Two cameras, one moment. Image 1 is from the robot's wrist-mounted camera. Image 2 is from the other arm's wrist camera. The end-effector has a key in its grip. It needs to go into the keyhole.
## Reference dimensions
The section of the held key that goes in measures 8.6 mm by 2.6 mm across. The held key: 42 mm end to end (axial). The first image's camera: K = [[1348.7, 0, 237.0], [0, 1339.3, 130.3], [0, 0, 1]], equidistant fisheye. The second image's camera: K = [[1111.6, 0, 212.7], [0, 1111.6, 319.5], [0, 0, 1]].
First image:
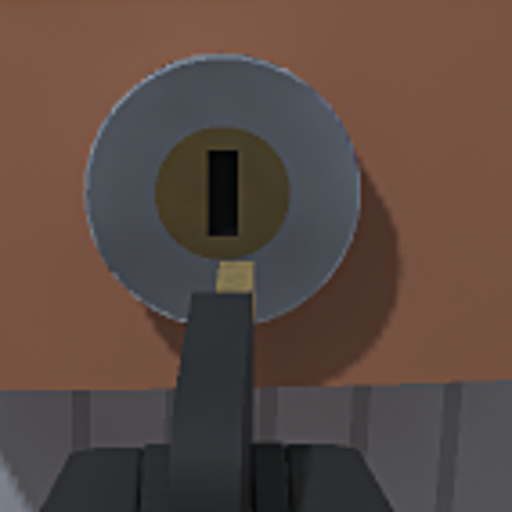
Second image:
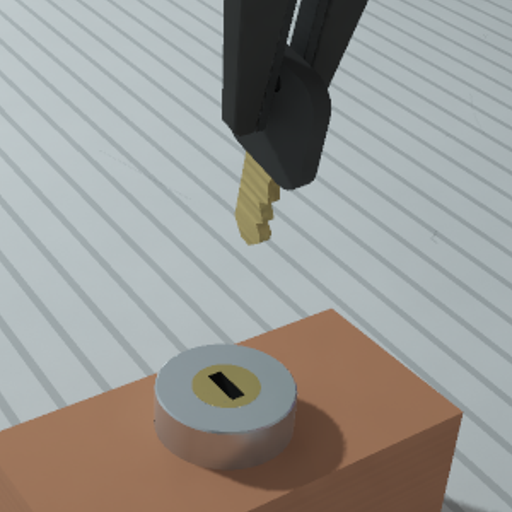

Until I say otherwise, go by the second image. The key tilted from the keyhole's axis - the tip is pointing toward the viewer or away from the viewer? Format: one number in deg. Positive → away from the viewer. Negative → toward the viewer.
12.9
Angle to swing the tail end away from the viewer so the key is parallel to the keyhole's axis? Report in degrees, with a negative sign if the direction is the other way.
12.9
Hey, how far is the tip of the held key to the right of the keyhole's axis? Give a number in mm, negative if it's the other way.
2.8
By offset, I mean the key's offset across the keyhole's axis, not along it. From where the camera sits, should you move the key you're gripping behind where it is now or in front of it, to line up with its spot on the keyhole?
Behind
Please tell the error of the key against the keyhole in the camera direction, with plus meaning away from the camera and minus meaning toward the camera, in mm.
-2.4 mm
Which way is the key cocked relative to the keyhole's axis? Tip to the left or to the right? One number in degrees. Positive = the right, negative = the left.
-5.0
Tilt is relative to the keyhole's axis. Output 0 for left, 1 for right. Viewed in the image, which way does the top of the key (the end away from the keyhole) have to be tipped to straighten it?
0
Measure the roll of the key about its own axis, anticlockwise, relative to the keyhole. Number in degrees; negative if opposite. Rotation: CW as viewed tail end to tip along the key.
0.0
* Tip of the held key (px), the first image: [239, 294]
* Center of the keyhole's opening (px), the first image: [222, 193]
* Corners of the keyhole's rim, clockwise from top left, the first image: [206, 150], [237, 150], [238, 235], [207, 236]
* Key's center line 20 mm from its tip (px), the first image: [227, 418]
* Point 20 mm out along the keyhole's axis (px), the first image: [225, 220]
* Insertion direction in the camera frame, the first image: [-0.02, -0.08, 1.00]
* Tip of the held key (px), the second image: [250, 239]
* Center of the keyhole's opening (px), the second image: [226, 385]
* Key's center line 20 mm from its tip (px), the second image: [266, 157]
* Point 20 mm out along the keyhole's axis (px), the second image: [231, 307]
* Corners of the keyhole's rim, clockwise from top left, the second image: [207, 376], [220, 371], [245, 395], [232, 400]
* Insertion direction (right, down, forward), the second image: [-0.04, 0.81, 0.58]
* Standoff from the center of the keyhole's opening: 37.5 mm
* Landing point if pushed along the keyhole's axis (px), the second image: [239, 393]
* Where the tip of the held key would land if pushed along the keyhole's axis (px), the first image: [230, 226]
